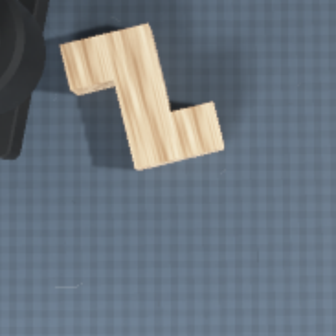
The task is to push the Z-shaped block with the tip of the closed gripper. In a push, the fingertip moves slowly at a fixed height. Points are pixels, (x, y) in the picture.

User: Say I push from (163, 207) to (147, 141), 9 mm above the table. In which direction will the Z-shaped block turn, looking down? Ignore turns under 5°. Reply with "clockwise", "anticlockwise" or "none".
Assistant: none
